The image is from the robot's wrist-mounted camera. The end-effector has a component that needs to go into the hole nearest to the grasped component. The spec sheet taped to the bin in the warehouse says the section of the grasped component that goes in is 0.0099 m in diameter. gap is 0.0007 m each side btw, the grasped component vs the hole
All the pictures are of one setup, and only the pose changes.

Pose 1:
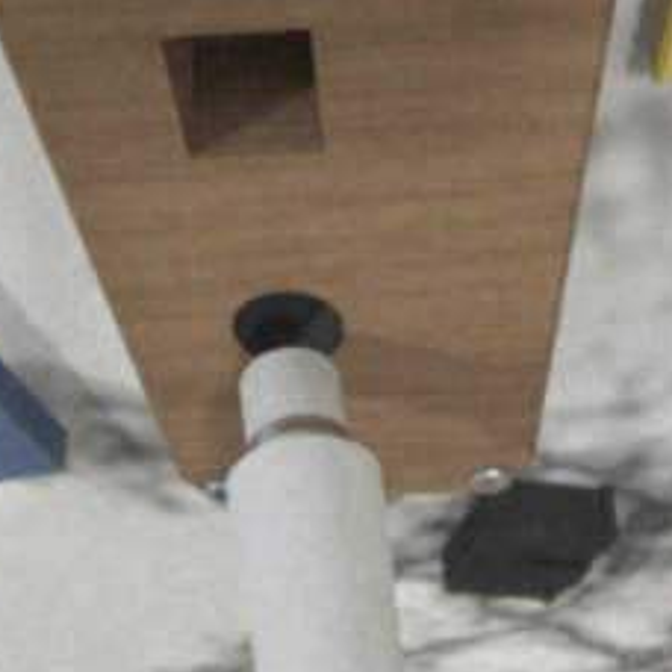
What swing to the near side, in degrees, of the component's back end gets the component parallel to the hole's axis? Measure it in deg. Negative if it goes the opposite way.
-3.4

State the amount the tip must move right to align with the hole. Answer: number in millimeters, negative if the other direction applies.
0

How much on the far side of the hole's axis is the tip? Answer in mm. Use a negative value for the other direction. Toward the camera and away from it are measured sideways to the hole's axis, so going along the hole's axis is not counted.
3
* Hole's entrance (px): (288, 329)

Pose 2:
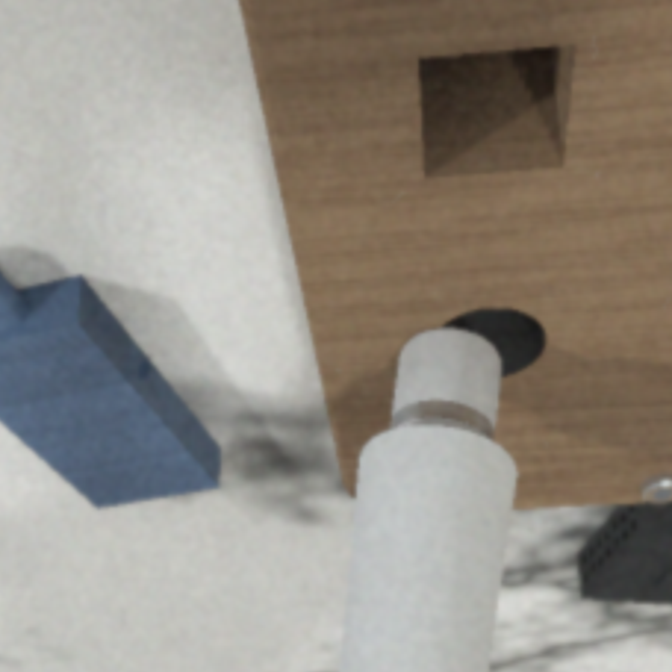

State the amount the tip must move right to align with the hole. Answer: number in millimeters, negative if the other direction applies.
4

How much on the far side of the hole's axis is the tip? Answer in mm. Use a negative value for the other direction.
1
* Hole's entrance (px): (488, 345)

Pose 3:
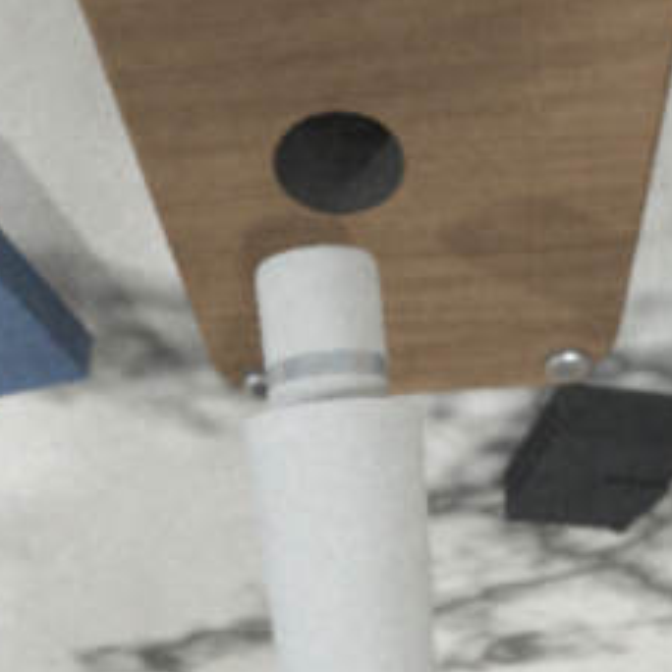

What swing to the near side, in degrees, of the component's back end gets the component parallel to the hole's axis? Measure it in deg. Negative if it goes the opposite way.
22.8

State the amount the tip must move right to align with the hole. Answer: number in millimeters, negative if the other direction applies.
2

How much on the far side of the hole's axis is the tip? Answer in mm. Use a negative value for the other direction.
0
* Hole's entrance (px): (339, 165)

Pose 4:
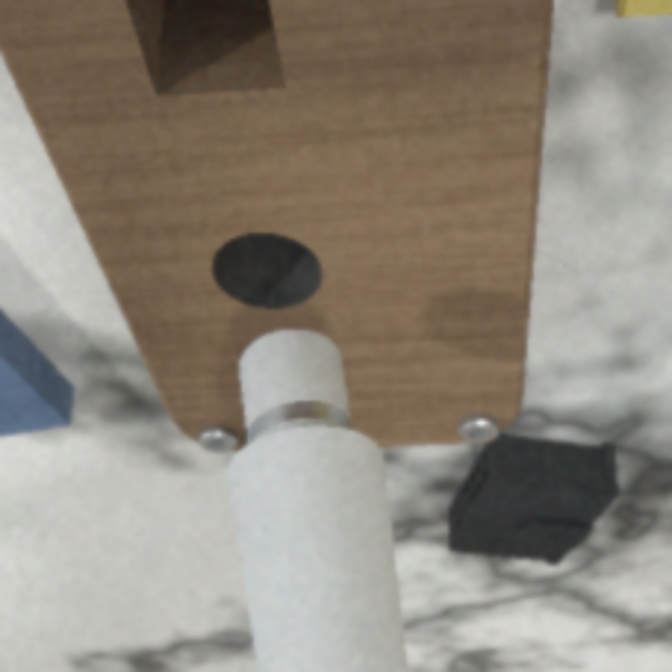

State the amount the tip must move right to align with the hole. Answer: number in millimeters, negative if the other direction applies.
-3

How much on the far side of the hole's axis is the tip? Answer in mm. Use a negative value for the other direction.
-1
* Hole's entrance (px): (267, 272)

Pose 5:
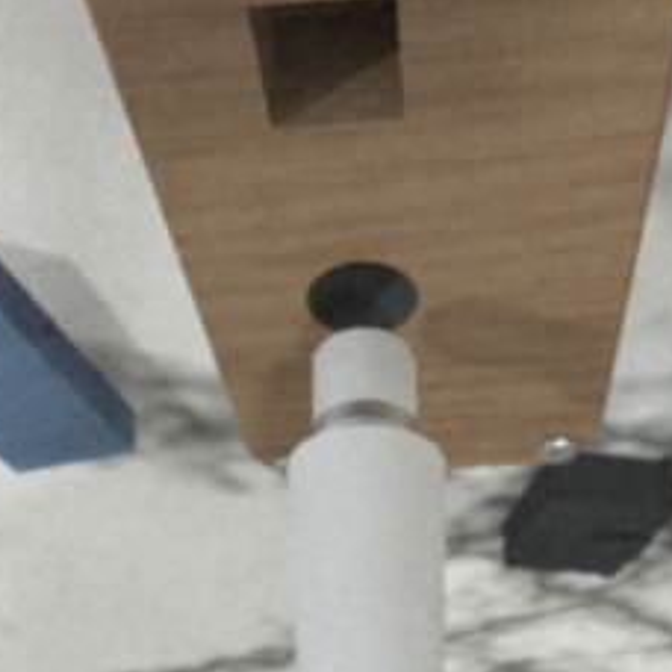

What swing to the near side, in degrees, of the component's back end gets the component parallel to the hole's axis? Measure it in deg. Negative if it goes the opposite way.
0.0

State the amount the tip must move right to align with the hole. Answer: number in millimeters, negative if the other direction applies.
0

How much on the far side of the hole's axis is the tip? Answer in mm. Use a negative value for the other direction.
0
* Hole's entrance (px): (362, 300)

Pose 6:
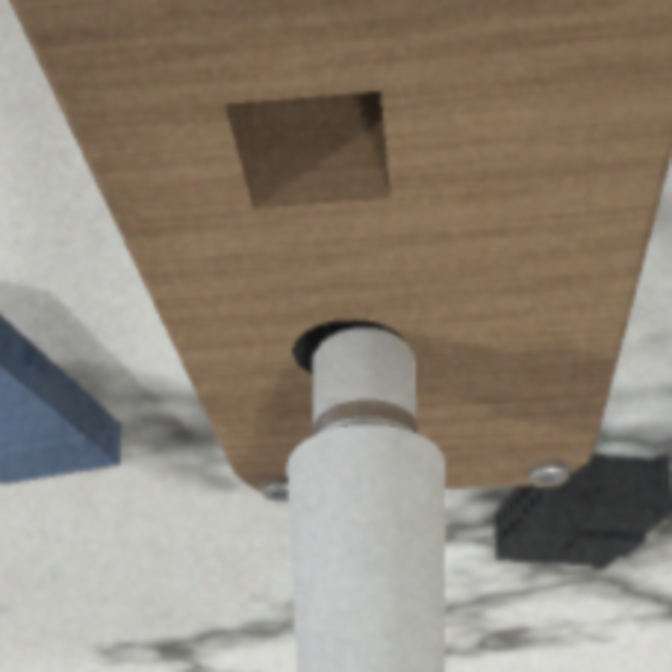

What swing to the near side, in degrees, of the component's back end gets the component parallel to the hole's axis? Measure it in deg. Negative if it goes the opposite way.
-5.3

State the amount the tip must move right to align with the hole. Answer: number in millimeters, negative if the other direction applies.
-1

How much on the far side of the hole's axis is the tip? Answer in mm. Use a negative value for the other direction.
0
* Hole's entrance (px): (349, 351)
